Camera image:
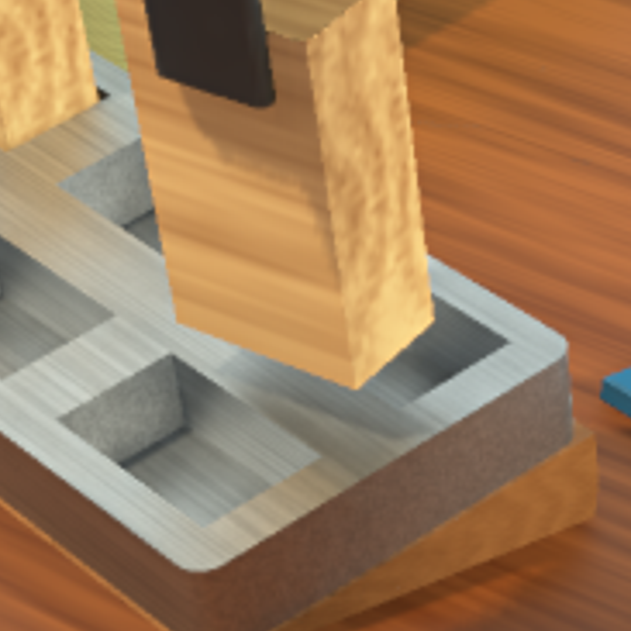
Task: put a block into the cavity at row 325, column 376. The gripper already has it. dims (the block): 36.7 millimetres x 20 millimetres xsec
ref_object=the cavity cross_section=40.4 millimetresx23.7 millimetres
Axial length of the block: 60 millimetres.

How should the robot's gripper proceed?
Twist the block 13° clockwise, as seen from its back end. Shift the block 0.0114 m right and 0.0114 m away from the camera. Then guide it straight in.
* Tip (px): [304, 322]
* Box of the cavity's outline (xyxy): [245, 245, 511, 410]
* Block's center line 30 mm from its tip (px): [278, 159]
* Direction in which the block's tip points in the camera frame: [0.15, 0.67, 0.73]
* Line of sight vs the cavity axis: 55°
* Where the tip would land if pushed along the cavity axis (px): [313, 378]
